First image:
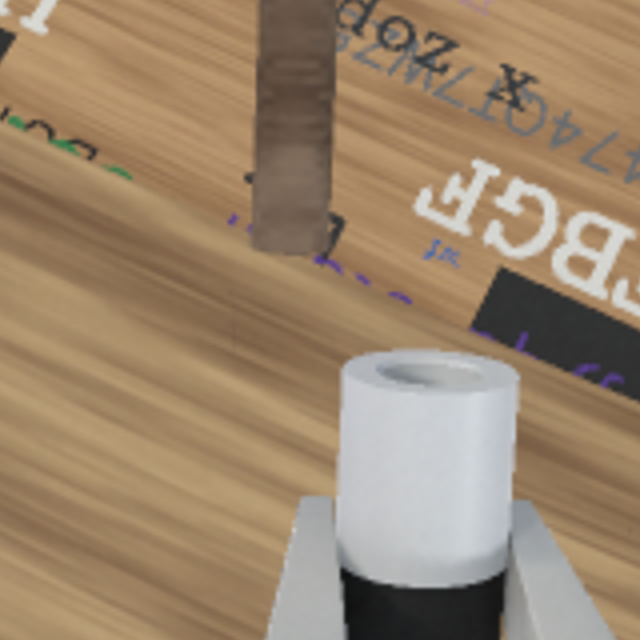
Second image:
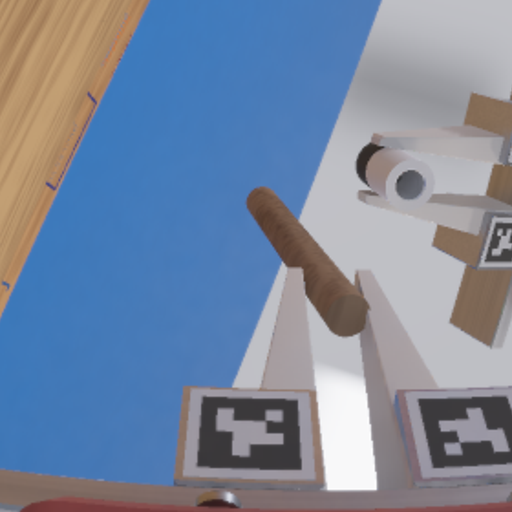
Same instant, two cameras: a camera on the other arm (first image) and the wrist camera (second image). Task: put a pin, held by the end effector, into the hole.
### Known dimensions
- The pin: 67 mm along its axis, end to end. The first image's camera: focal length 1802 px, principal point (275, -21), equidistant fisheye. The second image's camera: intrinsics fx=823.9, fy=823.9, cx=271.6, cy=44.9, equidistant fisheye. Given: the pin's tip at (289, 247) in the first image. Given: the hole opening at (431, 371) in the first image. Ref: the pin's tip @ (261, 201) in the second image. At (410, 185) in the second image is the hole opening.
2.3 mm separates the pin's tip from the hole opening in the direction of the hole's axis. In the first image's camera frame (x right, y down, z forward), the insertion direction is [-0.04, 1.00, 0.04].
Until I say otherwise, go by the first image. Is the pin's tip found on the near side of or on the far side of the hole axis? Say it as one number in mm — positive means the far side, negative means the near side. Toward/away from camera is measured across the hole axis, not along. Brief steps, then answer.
The first image: leading end at (289, 247), hole at (431, 371)
The second image: leading end at (261, 201), hole at (410, 185)
Let g be the gap along the axis, d the offset away from the first image's camera, and s the offset to the right in the first image
s ≈ -12.2 mm
In the first image it looks 10.9 mm out along the axis: 0.97 g + 0.25 d + 0.01 s = 10.9
In the second image it looks -26.2 mm out along the axis: 0.45 g - 0.85 d - 0.27 s = -26.2
Solving: g = 2.1 mm, d = 35.8 mm
Answer: 35.8
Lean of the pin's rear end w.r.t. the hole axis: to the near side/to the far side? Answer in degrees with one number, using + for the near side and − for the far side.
0
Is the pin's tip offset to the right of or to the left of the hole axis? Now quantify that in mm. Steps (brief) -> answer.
Leading end at (289, 247), hole at (431, 371)
Gap along the axis ≈ 2.3 mm
Pushed straight in, it lands at (288, 271)
Its miss has a component of 144.6 px left
Scale that way ≈ 11.84 px/mm
Offset = 144.6 / 11.84 = 12.2 mm
Answer: Left, 12.2 mm
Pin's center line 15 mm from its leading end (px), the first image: (295, 89)
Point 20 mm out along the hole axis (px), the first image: (443, 106)
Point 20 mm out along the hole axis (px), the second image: (443, 207)
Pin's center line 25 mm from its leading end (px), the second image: (286, 235)
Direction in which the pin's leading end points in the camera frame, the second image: [-0.22, -0.09, 0.97]
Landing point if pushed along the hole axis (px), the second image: (259, 199)
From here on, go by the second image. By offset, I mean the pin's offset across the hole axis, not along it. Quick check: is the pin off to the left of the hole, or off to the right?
It's off to the left.
